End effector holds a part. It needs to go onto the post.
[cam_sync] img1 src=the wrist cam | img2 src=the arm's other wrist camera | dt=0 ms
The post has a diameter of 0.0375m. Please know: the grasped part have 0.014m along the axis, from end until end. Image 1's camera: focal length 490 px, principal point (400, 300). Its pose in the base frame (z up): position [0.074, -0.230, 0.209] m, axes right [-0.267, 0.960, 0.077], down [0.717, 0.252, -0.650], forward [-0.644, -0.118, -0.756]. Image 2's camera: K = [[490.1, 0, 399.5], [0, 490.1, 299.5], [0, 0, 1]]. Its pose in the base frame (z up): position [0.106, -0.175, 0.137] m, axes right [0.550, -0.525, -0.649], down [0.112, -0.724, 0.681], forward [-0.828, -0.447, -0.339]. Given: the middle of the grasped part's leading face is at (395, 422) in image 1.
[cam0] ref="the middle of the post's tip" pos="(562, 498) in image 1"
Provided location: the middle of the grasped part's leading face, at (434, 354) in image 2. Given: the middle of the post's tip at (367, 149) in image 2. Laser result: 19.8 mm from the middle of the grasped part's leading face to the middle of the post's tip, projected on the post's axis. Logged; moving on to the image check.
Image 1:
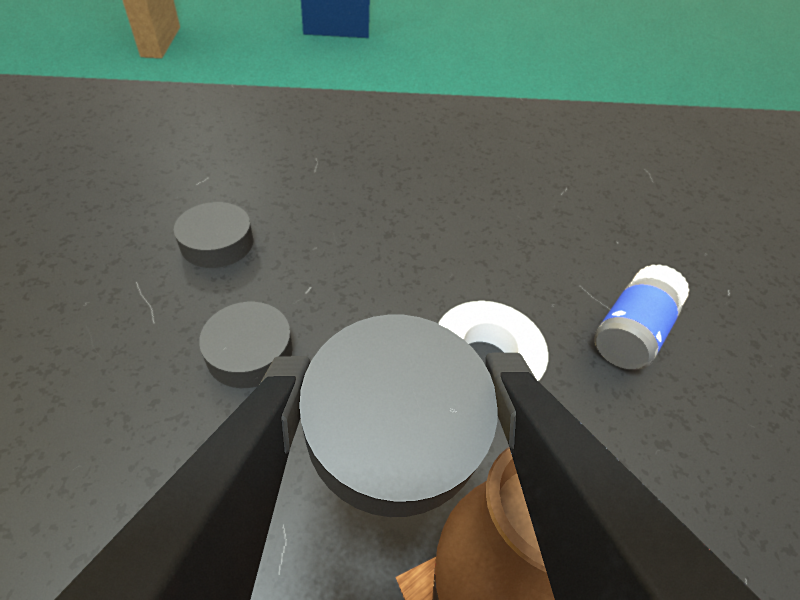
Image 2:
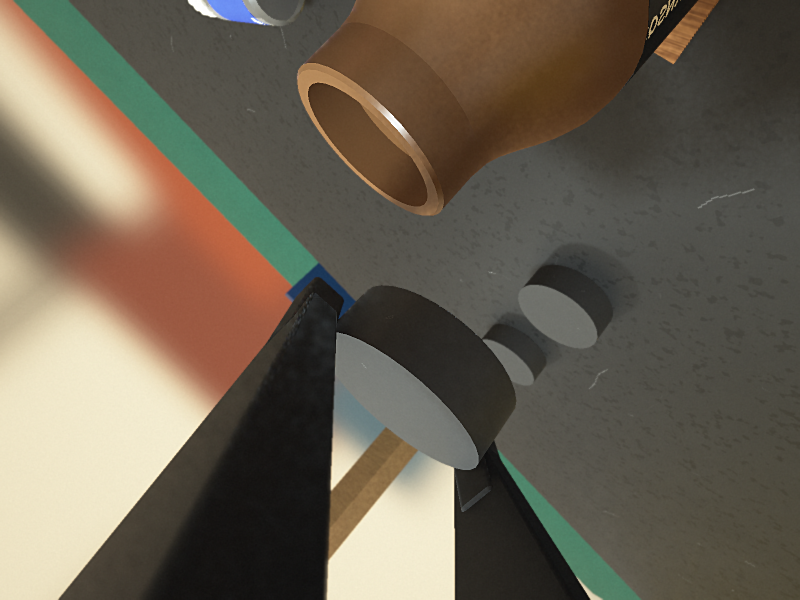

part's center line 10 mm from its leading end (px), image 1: (398, 405)
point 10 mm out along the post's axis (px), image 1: (570, 476)
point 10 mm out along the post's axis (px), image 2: (333, 186)
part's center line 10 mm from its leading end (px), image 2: (407, 387)
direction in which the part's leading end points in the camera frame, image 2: [0.61, -0.66, 0.43]
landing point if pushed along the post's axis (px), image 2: (488, 289)
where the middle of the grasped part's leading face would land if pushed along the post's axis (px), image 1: (396, 469)

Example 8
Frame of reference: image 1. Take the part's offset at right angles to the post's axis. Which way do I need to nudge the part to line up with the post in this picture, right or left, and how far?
Right, 41.9 mm

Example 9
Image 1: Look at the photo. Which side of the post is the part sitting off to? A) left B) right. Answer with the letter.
A

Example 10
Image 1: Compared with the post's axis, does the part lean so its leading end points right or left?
left

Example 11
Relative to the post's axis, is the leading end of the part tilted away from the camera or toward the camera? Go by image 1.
away

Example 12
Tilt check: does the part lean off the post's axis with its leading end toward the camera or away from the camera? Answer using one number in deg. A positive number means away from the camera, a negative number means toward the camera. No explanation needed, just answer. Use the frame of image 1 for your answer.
14

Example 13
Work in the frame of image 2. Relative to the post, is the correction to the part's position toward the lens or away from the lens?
Toward the lens
